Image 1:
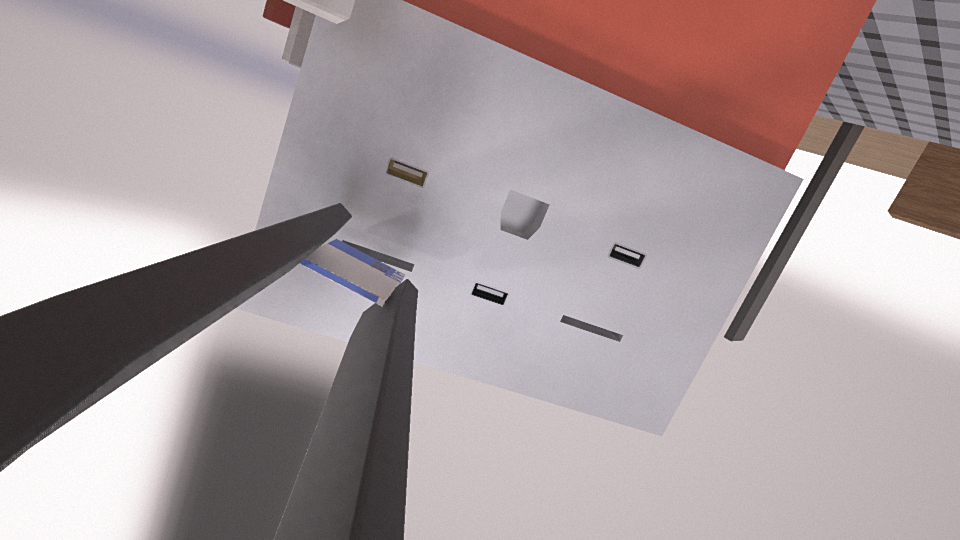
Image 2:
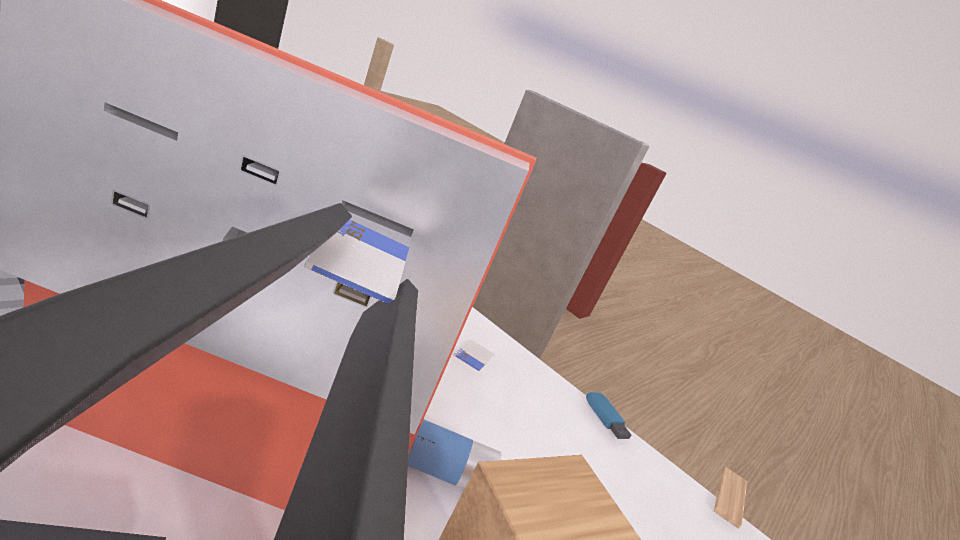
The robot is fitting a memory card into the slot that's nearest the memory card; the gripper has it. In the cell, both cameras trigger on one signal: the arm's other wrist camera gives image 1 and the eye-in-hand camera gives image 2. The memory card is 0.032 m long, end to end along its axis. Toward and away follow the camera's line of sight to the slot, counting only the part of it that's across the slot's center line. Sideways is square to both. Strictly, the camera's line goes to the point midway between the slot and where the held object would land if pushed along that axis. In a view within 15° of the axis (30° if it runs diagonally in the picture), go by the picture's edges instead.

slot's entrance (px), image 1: [377, 256]
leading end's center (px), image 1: [369, 259]
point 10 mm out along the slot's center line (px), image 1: [375, 265]
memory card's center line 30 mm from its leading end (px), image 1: [344, 280]
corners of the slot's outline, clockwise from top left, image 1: [342, 239], [414, 264], [411, 272], [339, 247]
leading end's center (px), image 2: [372, 233]
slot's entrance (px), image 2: [376, 218]
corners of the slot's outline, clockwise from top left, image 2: [342, 200], [413, 229], [411, 237], [340, 208]
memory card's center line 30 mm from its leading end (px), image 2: [351, 280]
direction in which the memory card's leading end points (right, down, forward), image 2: [0.00, -0.47, 0.88]
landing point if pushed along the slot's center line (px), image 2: [381, 224]
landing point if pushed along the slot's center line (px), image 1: [372, 251]
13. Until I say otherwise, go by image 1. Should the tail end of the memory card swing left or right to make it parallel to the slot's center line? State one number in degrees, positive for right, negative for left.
8
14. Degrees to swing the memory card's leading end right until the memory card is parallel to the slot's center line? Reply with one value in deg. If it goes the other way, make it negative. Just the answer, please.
-8
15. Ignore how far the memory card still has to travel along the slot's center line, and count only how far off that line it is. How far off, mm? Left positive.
2.0 mm
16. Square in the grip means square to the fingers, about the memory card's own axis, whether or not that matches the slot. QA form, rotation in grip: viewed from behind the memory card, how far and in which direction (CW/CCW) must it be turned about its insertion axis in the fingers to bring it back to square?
23° CW
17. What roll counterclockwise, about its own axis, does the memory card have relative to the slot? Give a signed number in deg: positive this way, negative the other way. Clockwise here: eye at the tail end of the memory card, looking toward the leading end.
-7
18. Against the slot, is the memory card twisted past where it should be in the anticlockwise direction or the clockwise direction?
clockwise
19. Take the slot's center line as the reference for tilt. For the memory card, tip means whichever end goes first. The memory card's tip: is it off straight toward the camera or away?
Away, by 4°.
